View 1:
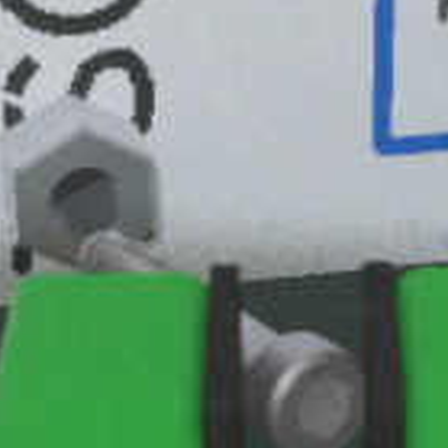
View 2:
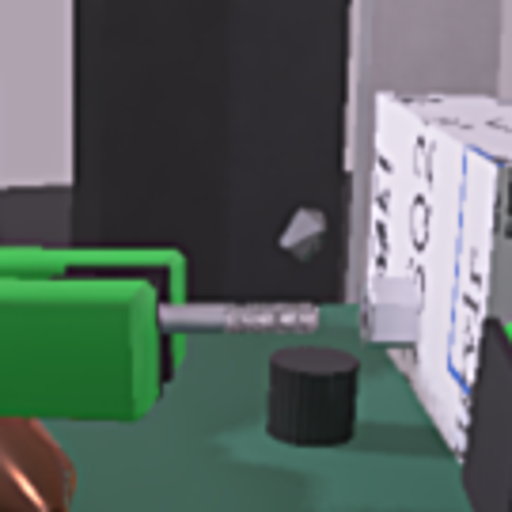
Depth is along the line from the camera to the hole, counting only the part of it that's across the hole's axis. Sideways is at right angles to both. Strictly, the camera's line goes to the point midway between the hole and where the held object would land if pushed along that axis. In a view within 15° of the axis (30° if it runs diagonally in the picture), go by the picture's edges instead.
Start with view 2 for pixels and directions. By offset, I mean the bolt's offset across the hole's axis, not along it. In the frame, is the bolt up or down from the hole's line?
It's down from the line in the frame.
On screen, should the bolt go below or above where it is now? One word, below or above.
above
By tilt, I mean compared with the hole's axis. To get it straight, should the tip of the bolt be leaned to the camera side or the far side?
Lean it 16° to the camera side.
